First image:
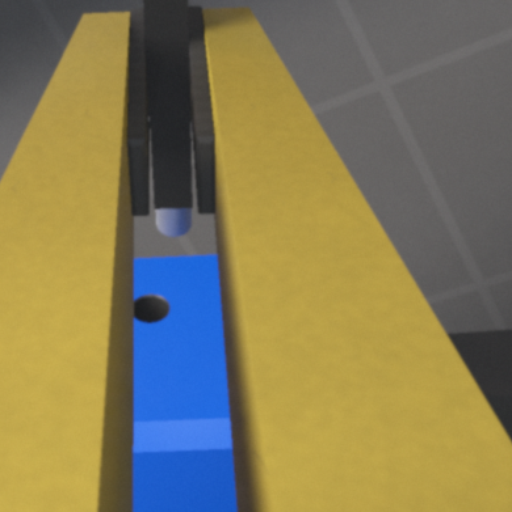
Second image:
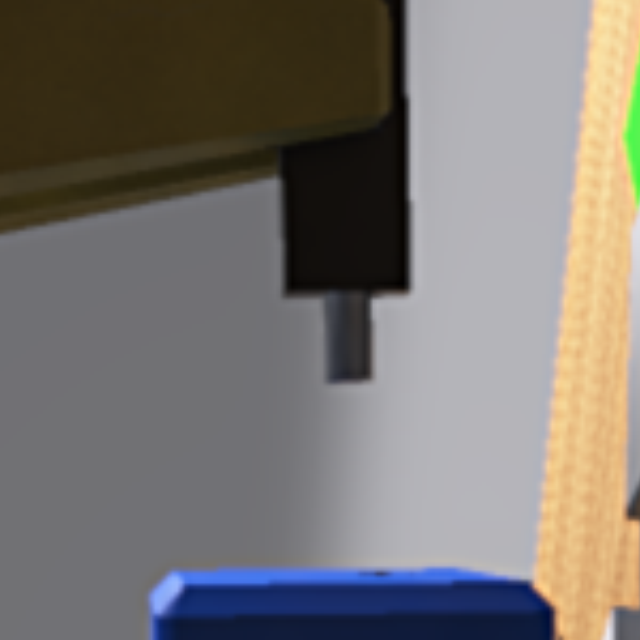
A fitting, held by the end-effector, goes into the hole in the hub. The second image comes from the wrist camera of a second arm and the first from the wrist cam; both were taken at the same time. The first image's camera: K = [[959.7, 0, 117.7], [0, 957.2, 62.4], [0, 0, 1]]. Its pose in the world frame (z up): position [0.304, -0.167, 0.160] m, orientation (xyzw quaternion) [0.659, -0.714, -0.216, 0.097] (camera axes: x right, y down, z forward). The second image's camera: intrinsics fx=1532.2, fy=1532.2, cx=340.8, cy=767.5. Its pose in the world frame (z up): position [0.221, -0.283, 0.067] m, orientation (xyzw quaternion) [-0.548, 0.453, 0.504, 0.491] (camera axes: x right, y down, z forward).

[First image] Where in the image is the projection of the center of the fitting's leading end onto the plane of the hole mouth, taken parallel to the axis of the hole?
(179, 324)
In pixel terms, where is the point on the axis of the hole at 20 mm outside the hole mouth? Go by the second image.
(377, 338)
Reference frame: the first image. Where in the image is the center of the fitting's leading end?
(174, 225)
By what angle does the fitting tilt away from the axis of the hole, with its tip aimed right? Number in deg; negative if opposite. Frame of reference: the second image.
1
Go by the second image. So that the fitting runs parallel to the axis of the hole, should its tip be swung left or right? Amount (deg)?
left, 1 deg
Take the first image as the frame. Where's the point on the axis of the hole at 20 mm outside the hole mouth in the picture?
(141, 184)
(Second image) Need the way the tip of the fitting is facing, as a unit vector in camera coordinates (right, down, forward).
[0.03, 0.98, 0.18]
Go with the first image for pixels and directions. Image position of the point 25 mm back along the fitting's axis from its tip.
(167, 42)
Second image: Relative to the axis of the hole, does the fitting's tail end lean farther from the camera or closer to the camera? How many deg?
closer, 1 deg
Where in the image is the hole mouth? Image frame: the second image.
(377, 573)
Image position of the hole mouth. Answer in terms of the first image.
(150, 308)
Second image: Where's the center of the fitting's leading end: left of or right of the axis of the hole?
left
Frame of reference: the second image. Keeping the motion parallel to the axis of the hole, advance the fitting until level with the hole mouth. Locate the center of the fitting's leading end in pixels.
(350, 575)
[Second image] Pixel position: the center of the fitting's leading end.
(349, 382)
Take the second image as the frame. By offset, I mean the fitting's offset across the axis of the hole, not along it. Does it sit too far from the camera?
No.
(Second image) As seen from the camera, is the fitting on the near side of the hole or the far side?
near
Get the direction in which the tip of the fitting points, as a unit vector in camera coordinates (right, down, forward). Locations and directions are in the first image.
[0.06, 0.85, 0.53]
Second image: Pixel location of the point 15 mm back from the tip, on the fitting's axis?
(343, 193)
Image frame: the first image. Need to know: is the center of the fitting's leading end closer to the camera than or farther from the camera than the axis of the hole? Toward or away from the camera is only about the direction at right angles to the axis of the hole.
closer
